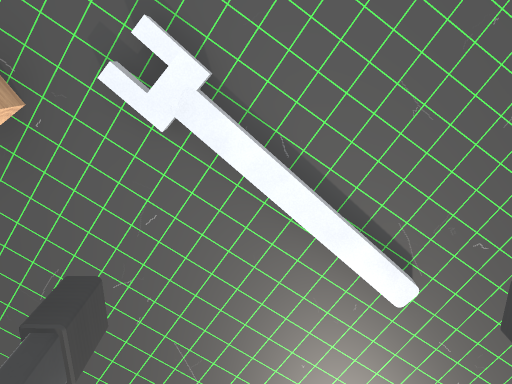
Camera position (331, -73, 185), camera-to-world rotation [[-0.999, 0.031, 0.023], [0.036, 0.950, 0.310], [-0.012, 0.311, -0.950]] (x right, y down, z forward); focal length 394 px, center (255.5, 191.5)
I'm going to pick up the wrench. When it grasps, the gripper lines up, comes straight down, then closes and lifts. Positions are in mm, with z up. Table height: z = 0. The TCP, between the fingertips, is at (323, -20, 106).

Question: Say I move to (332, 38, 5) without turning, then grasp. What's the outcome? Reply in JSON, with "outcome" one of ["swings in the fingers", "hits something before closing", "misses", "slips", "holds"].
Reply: {"outcome": "hits something before closing"}
